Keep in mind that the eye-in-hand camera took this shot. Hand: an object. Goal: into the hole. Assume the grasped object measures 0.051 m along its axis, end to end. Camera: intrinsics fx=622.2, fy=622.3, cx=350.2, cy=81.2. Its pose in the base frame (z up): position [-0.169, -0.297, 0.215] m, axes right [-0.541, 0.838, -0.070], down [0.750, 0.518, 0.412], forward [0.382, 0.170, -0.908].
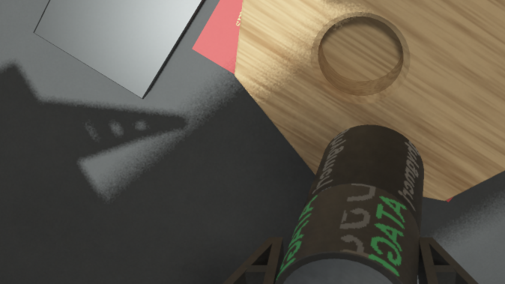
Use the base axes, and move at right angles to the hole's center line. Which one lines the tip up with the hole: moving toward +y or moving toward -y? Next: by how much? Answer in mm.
11 mm -y
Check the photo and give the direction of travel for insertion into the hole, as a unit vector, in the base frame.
[0.00, 0.00, -1.00]
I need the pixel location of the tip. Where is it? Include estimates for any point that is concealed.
(372, 170)
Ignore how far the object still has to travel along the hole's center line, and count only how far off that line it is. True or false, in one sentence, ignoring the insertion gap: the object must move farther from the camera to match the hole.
False, it must not move farther from the camera.
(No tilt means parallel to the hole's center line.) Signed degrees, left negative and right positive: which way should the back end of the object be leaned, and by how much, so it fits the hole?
+4°
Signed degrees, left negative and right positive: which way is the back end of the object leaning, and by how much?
-4°
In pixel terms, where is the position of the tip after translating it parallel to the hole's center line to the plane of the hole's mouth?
(377, 96)
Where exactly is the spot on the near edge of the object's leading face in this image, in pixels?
(377, 124)
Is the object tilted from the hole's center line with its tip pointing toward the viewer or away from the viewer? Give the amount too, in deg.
2 degrees away
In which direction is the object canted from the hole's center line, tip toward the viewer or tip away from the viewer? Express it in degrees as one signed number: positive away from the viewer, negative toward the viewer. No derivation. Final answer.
2
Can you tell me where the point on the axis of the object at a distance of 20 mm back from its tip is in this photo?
(362, 216)
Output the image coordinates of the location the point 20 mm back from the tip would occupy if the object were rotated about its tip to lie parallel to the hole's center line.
(368, 219)
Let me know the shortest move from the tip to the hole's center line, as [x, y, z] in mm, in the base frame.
[-7.4, -11.4, 0.0]
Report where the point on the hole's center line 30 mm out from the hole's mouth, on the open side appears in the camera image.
(353, 103)
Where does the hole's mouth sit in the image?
(360, 59)
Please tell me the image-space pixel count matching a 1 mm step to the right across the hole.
3.3
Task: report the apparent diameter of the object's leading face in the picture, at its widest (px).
103
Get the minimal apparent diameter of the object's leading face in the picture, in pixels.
89
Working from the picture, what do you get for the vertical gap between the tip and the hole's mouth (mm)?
43
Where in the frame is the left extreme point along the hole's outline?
(317, 55)
